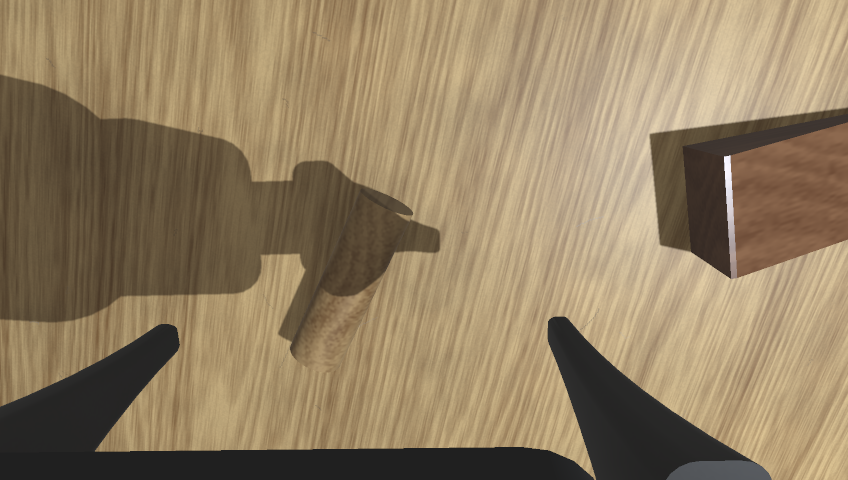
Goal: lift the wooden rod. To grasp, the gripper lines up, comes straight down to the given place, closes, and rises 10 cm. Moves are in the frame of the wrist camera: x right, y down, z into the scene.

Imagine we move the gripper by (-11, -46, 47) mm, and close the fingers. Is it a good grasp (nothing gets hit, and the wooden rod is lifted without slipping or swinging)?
No

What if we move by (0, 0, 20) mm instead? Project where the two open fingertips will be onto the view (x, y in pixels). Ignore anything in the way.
(205, 326) and (533, 319)
